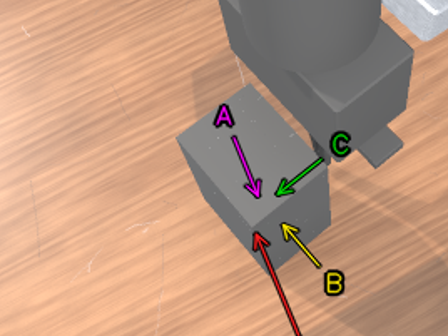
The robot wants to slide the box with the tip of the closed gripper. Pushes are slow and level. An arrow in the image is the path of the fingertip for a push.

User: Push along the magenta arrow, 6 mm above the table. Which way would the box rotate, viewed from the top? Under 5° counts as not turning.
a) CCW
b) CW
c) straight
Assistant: c
